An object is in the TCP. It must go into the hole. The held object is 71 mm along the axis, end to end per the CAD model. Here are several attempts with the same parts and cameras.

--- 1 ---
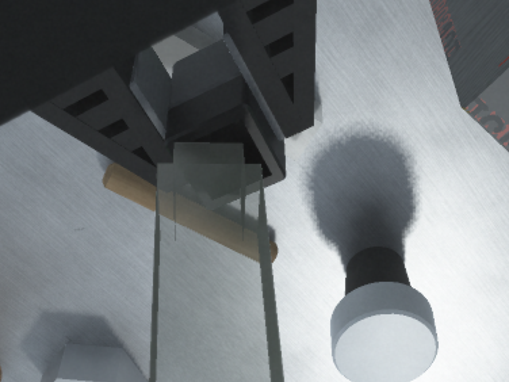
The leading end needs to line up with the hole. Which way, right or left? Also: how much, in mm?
2.7 mm right
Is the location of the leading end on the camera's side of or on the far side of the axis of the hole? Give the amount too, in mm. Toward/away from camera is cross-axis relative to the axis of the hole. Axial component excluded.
1.5 mm to the far side
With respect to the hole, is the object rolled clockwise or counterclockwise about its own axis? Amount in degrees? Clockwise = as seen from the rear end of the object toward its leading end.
29.0° clockwise

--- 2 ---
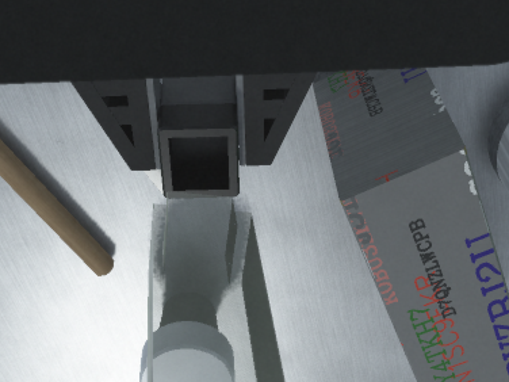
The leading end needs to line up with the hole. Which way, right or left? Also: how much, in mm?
0.3 mm right
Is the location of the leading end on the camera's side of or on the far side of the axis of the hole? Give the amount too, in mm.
2.8 mm to the camera's side
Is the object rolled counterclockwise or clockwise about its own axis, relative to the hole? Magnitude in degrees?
9.0° clockwise

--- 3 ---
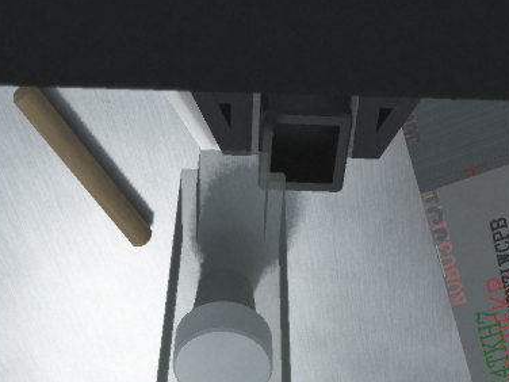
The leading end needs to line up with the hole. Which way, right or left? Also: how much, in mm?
11.1 mm right
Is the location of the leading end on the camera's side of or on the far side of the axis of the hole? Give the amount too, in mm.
1.6 mm to the camera's side
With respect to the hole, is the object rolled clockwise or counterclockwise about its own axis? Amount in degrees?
0.0°

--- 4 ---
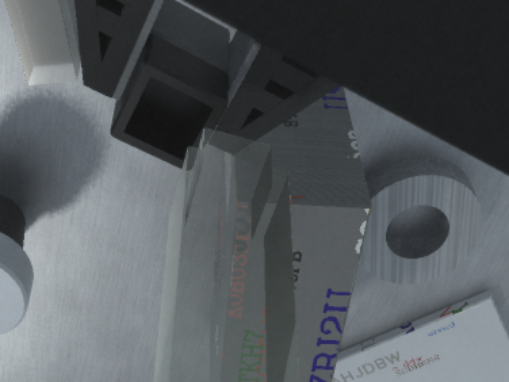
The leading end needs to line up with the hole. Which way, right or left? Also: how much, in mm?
9.6 mm left
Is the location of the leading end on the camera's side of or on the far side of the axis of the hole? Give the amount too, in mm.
1.4 mm to the far side
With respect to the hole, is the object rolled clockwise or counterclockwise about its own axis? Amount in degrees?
12.7° counterclockwise

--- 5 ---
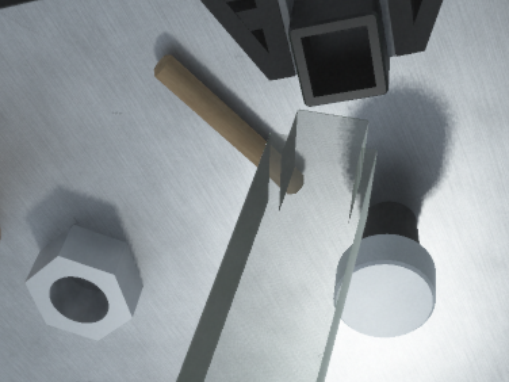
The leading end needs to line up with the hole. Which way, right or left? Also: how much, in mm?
0.1 mm left
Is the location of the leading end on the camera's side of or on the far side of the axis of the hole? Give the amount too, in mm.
0.1 mm to the camera's side
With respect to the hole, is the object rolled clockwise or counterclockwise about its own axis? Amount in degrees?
15.5° clockwise

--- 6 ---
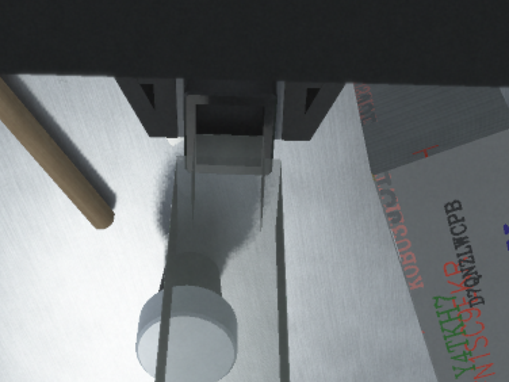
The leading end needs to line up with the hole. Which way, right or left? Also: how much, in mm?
0.0 mm
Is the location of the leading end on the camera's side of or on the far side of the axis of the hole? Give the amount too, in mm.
0.0 mm
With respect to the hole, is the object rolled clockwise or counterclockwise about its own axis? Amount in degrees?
0.0°

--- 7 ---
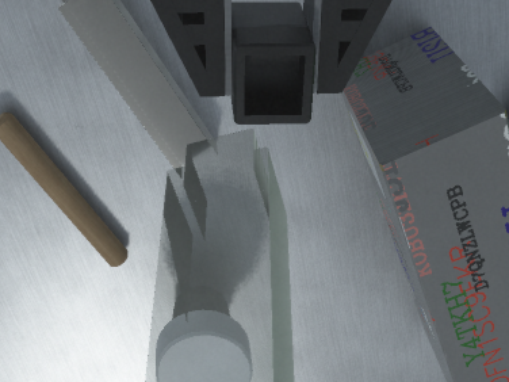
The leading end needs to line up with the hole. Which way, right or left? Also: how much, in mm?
9.2 mm right
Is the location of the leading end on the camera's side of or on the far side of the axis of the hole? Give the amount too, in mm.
1.7 mm to the camera's side
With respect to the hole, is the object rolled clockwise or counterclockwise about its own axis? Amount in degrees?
16.2° counterclockwise

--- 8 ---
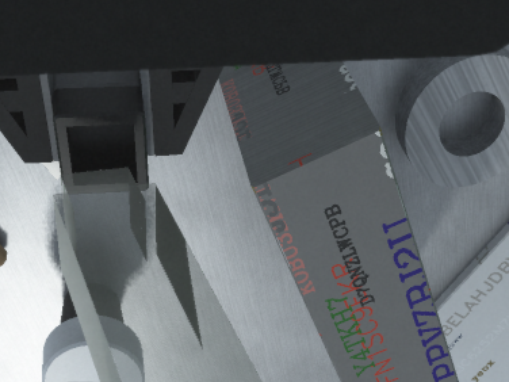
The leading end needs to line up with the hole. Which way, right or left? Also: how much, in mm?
1.4 mm right
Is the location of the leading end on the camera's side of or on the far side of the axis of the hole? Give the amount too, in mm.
0.7 mm to the far side
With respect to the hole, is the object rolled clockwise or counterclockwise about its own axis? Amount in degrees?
2.5° clockwise
